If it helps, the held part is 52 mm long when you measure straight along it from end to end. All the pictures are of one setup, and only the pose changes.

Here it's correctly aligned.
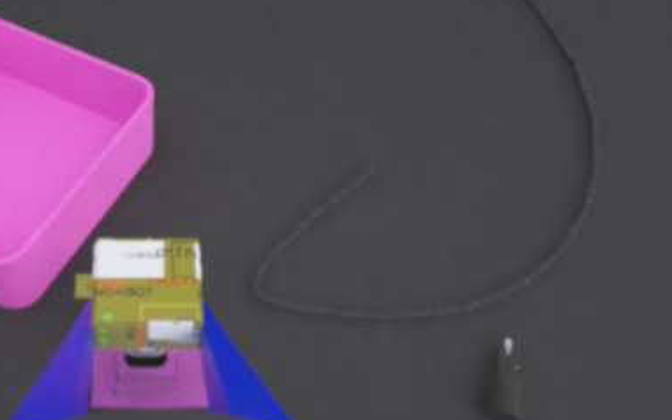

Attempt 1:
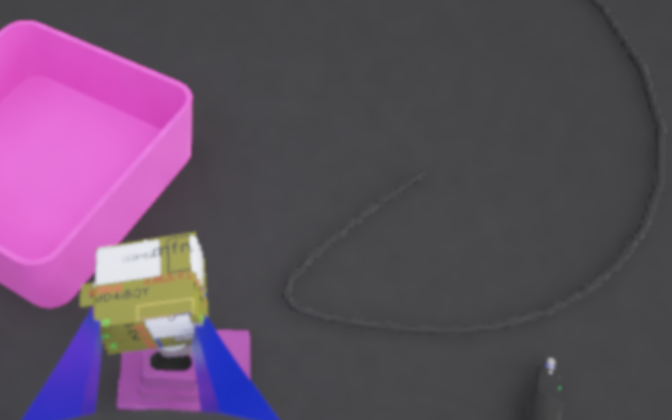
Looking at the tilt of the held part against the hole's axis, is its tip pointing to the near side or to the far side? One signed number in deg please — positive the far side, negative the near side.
-0.4
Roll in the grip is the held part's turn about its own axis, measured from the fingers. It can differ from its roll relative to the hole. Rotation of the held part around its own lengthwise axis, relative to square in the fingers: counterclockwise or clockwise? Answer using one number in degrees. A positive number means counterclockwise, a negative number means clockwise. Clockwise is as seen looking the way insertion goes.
-0.1

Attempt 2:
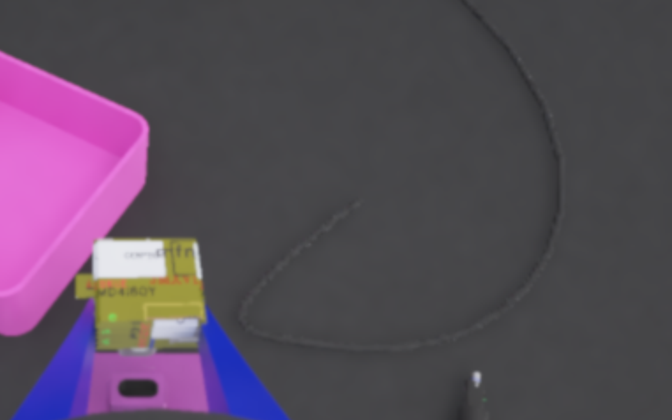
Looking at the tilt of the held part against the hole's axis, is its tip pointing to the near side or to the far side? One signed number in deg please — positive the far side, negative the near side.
-0.4
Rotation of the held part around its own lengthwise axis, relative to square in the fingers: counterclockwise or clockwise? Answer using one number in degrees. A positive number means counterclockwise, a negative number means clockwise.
3.5
